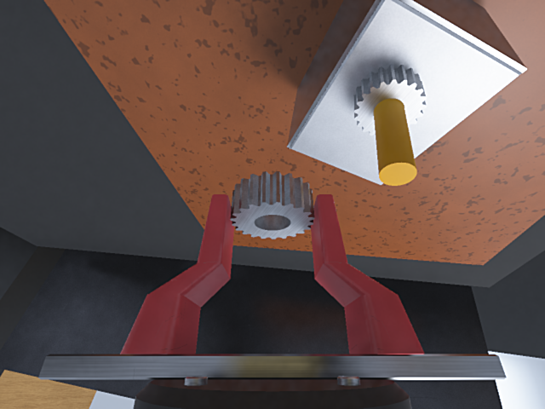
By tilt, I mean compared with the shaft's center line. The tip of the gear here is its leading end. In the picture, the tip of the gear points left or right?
left
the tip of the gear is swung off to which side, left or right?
left
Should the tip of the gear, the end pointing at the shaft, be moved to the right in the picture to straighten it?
Yes
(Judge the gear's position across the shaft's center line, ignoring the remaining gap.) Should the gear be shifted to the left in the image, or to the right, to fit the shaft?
It should be shifted to the right.
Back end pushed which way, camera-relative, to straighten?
Toward the camera.
